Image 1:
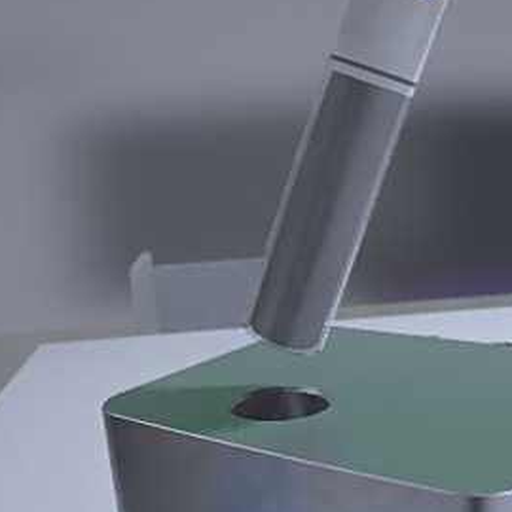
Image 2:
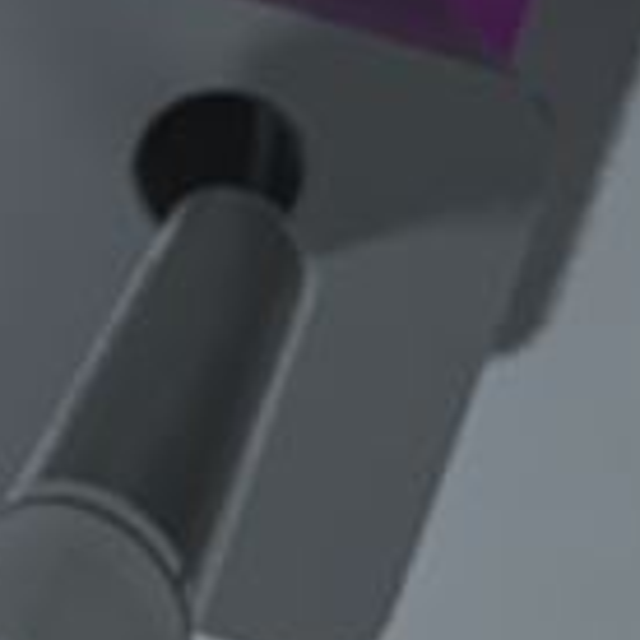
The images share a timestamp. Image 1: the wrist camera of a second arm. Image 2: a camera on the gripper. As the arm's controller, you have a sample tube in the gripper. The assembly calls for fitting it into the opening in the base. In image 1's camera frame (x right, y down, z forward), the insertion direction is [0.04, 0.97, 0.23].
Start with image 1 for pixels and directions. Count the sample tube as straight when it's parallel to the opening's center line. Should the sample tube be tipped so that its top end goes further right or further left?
left
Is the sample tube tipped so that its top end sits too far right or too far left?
right
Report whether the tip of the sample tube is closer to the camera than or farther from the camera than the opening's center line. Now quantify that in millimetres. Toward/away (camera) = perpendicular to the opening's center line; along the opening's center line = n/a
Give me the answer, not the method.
4.0 mm farther
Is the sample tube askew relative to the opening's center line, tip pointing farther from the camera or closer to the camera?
farther
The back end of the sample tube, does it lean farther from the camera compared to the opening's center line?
no
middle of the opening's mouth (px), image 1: (280, 402)
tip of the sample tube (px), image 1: (281, 338)
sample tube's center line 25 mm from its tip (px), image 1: (317, 232)
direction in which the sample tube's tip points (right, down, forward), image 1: [-0.33, 0.90, 0.28]
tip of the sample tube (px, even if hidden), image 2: (240, 255)
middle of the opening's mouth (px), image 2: (221, 173)
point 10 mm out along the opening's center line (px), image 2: (233, 209)
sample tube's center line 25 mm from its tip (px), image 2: (188, 370)
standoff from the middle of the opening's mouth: 13.5 mm
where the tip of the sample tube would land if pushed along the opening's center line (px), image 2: (223, 204)
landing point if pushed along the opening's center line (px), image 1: (285, 396)
